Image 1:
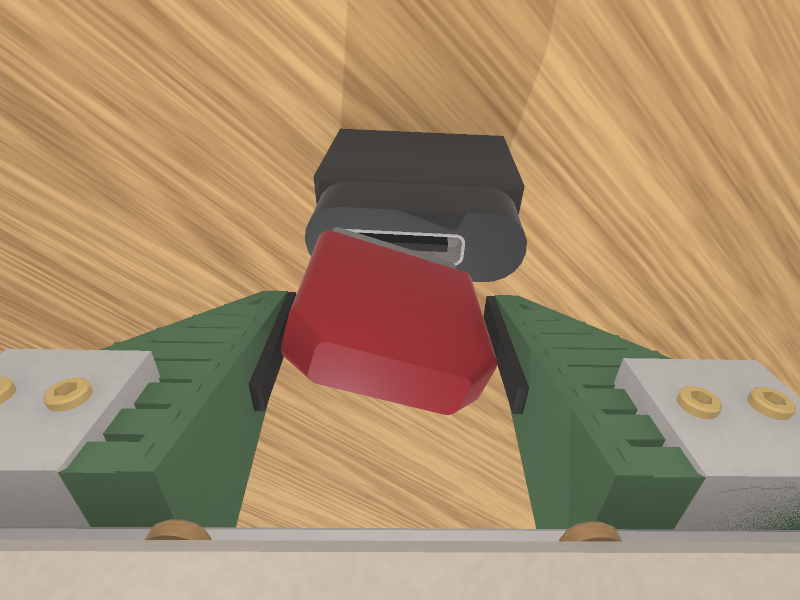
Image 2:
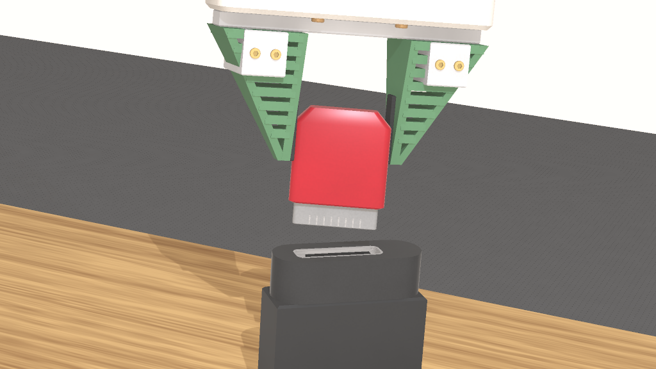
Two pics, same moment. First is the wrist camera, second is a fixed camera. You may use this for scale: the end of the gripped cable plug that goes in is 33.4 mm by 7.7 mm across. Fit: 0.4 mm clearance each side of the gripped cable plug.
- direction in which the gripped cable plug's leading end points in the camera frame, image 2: [-0.08, 0.98, 0.16]
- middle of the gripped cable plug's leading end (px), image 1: [392, 258]
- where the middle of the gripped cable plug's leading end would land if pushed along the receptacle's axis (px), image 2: [332, 249]
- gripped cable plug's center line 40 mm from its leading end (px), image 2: [342, 125]
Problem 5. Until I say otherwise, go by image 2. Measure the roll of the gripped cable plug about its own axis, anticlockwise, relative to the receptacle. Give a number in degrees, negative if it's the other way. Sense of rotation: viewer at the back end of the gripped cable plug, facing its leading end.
-17
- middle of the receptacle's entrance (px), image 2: [338, 251]
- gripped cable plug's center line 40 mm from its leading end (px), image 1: [390, 355]
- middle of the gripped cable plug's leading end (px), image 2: [334, 225]
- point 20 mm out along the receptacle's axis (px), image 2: [341, 203]
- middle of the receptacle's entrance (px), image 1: [400, 247]
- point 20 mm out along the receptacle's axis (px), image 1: [395, 289]
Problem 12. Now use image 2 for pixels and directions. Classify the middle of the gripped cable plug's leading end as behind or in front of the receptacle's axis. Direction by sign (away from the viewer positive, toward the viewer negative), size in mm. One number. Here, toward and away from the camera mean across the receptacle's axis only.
2.3
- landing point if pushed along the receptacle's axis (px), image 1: [395, 238]
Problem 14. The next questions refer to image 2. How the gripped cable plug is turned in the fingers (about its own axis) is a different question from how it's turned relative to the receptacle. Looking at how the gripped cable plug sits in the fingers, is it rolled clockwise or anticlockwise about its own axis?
clockwise
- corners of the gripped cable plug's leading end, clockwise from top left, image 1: [333, 225], [458, 264], [446, 288], [325, 251]
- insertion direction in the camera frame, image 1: [0.05, -0.62, 0.79]
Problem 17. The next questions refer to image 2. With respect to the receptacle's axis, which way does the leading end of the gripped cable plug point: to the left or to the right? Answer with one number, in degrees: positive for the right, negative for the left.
-1
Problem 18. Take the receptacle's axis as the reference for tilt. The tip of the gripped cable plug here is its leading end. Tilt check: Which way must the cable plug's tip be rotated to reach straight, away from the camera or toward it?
The tip must be rotated 7° away from the camera.
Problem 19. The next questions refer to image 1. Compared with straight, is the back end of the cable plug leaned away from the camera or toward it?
Toward the camera
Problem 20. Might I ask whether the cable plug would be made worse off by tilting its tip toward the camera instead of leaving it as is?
No
